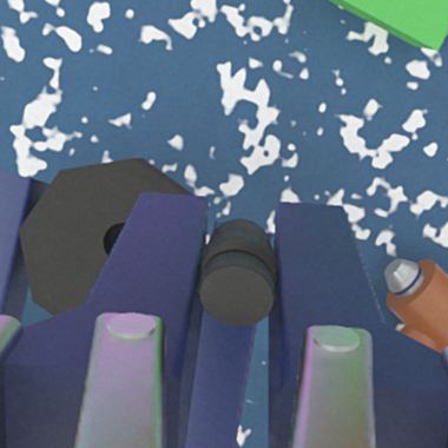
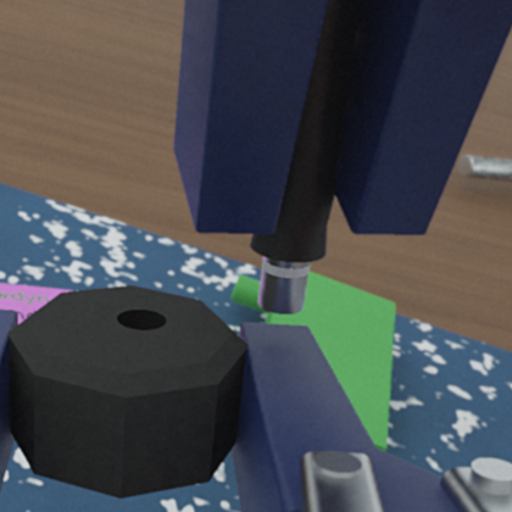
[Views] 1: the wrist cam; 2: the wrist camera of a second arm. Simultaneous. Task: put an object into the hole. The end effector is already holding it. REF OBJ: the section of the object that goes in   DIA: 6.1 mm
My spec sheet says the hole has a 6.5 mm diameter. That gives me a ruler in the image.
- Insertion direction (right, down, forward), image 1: [-0.03, -0.12, 0.99]
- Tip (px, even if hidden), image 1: [239, 246]
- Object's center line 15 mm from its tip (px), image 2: [294, 196]
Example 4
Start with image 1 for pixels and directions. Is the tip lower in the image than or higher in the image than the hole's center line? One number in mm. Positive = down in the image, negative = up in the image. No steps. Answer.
0.5
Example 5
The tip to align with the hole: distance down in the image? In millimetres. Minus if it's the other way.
-0.5
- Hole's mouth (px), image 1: [123, 242]
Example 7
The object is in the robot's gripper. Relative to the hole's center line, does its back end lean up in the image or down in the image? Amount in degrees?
0°
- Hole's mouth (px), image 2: [141, 319]
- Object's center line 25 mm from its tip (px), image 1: [238, 262]
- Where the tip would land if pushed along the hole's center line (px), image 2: [279, 315]
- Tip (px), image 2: [280, 305]
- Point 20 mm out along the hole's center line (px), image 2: [150, 167]
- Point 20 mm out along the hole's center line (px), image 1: [105, 254]
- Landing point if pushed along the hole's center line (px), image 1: [240, 245]
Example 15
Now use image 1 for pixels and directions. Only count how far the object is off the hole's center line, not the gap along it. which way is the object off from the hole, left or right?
right
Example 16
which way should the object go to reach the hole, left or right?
left
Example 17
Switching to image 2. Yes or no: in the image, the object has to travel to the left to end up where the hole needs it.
Yes
